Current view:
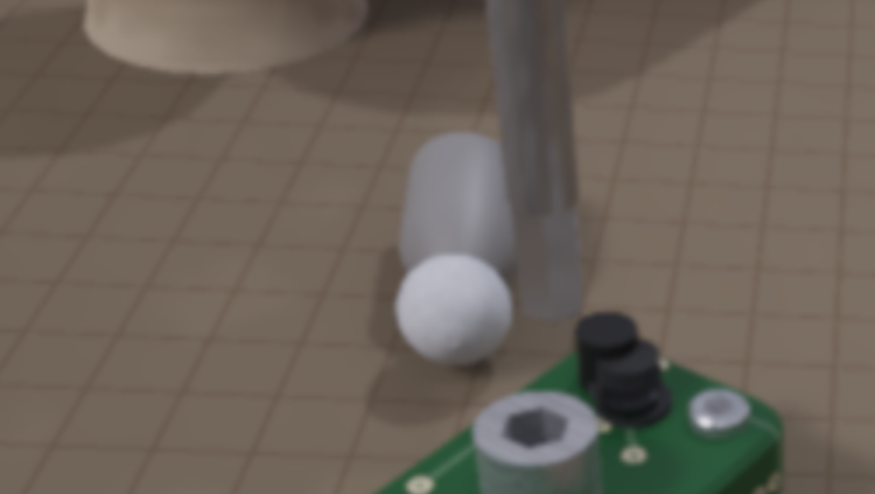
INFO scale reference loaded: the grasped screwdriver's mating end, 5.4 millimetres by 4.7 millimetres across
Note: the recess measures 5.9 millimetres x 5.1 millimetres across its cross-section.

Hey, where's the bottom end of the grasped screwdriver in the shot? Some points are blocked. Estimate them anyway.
(552, 306)
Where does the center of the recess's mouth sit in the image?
(535, 427)
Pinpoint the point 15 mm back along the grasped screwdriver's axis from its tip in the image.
(537, 137)
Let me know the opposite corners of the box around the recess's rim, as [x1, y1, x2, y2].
[501, 407, 568, 448]
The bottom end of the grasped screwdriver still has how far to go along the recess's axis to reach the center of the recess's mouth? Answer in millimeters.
11 mm
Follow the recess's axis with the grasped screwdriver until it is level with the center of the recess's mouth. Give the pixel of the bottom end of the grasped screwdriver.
(562, 417)
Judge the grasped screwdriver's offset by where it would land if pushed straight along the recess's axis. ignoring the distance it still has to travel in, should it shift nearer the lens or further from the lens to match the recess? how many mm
nearer the lens, 1 mm
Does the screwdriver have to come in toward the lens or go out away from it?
in
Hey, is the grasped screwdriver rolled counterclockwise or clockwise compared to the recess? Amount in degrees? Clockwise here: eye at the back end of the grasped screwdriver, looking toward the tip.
Counterclockwise, 10.4°
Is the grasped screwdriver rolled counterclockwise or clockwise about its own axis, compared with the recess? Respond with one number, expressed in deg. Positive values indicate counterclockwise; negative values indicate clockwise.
10.4
